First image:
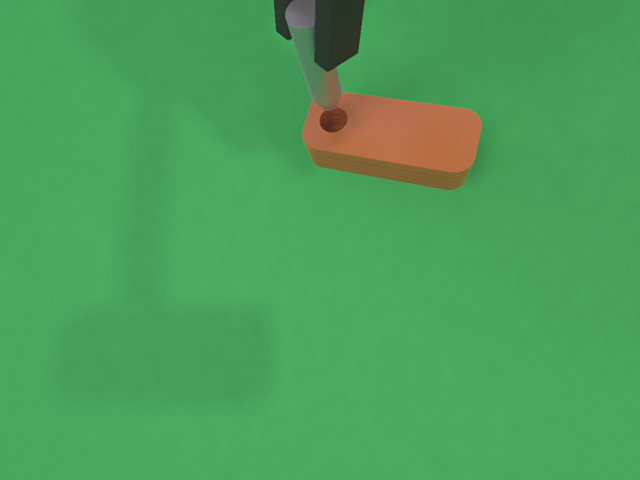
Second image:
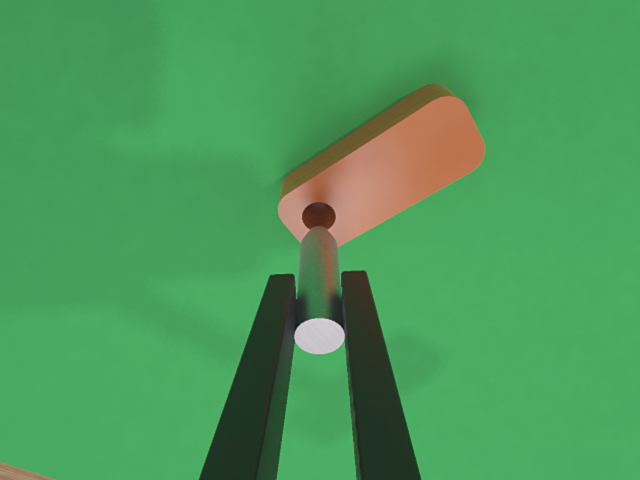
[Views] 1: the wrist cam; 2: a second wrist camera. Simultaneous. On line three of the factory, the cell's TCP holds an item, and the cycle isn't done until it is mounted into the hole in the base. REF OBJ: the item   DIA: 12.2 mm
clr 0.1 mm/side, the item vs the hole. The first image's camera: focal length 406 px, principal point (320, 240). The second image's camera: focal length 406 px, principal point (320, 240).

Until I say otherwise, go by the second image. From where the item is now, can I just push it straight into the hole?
Yes. It's lined up and straight, so guide it straight in.
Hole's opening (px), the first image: (333, 119)
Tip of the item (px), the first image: (328, 103)
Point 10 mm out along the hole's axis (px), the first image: (329, 106)
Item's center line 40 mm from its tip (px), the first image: (309, 28)
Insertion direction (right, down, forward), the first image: [0.17, 0.27, 0.95]
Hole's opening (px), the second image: (318, 217)
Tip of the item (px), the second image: (318, 235)
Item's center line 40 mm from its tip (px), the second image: (319, 318)
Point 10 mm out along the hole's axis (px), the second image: (318, 231)
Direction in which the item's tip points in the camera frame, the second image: [-0.01, -0.54, 0.84]
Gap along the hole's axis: 12.4 mm
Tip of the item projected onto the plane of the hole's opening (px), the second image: (318, 217)
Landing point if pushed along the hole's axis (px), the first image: (333, 119)
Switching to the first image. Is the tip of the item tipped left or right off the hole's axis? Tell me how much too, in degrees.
0°
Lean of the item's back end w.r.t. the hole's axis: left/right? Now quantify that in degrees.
0°
